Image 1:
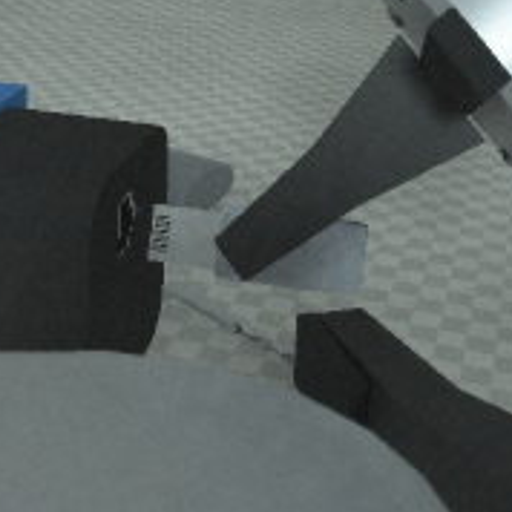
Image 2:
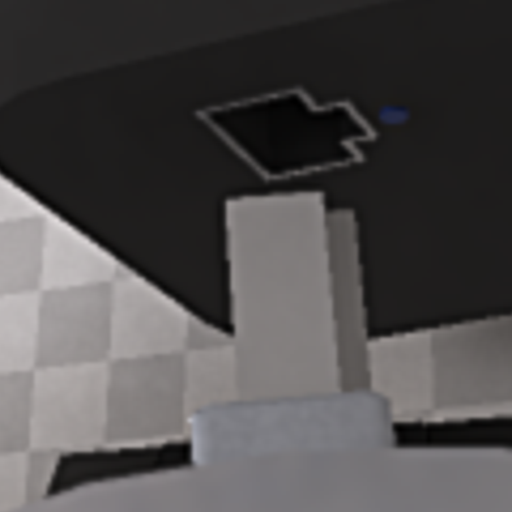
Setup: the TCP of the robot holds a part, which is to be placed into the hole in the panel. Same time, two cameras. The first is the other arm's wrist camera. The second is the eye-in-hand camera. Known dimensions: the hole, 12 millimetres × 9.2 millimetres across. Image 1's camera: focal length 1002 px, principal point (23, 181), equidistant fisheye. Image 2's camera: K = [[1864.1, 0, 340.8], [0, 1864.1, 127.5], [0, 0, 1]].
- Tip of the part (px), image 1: (154, 231)
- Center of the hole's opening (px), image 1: (123, 225)
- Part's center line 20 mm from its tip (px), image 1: (246, 243)
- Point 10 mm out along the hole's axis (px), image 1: (168, 232)
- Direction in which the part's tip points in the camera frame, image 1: [-0.93, -0.12, 0.35]
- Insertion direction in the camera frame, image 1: [-0.91, -0.14, 0.38]
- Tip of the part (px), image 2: (276, 228)
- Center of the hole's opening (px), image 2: (283, 136)
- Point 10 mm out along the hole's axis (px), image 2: (288, 264)
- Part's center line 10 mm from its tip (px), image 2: (286, 361)
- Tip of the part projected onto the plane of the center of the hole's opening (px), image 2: (272, 138)
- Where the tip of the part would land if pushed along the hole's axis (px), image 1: (122, 226)
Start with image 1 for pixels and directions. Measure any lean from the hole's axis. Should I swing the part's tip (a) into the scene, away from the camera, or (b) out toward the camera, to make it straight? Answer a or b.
a
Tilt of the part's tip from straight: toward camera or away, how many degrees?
Toward, 2°
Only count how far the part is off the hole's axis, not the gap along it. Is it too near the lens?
Yes
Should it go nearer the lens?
No
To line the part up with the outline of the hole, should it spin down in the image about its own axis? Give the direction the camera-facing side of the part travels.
Yes
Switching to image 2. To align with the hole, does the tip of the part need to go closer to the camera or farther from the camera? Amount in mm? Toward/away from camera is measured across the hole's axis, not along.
0 mm
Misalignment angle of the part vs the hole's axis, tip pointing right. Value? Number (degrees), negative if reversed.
-2
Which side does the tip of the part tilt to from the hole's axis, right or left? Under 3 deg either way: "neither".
neither
